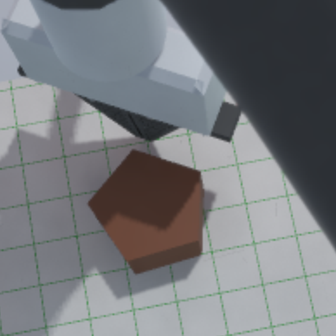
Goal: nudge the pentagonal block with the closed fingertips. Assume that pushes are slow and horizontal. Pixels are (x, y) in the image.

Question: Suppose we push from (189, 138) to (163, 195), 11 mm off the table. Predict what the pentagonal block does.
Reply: It slides along with almost no turn.
